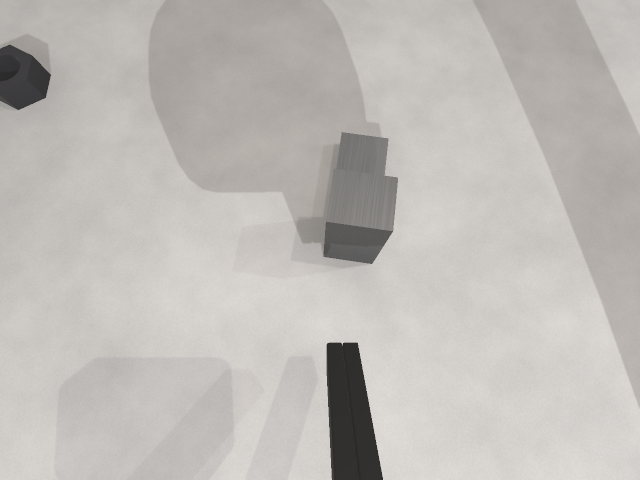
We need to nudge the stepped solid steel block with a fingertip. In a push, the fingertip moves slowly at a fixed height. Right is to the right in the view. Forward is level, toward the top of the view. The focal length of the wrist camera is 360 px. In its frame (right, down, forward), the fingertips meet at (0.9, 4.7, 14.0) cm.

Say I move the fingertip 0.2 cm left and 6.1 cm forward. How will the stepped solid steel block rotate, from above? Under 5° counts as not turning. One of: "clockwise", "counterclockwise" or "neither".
clockwise

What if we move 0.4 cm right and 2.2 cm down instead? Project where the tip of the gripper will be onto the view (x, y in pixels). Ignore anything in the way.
(346, 358)

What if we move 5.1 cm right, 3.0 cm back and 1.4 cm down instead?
(466, 437)
